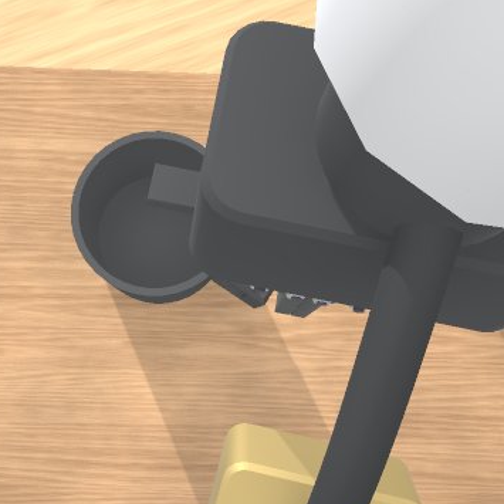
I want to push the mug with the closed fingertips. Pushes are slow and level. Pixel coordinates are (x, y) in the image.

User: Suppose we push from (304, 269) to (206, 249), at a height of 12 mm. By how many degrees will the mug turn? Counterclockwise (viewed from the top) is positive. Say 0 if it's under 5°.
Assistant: 0

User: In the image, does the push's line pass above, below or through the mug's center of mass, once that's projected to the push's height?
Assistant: Through it

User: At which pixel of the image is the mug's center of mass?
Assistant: (167, 234)

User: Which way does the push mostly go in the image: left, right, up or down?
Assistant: left
